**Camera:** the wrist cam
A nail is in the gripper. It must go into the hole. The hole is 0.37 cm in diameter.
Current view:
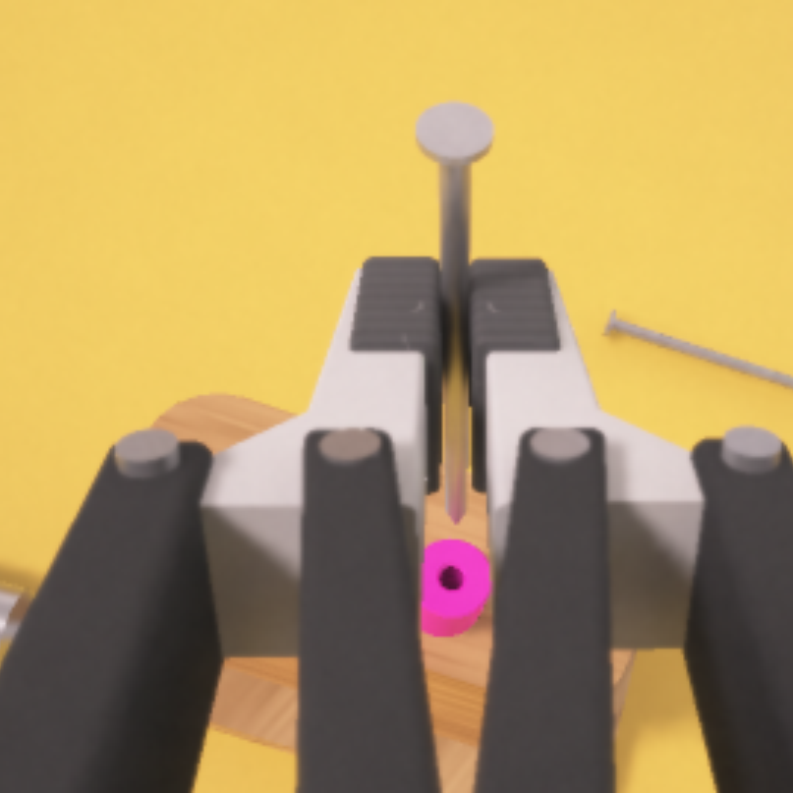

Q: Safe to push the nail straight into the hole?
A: Not yet. Tilt the nail's back end 9 deg right and 4 deg closer to the camera, pivoting on its tip. Move the nail 2.3 mm right and 3.2 mm closer to the camera. Then guide it straight in.

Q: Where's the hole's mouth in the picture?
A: [452, 577]

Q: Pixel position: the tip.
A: [456, 523]

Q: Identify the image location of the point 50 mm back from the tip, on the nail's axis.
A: [455, 306]

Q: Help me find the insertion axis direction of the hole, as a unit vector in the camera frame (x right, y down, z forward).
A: [-0.20, 0.42, 0.89]

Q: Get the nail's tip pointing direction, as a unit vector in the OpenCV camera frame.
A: [-0.07, 0.53, 0.85]

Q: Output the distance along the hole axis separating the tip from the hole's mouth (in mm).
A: 13.2 mm

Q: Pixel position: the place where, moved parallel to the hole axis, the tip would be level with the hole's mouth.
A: [445, 552]
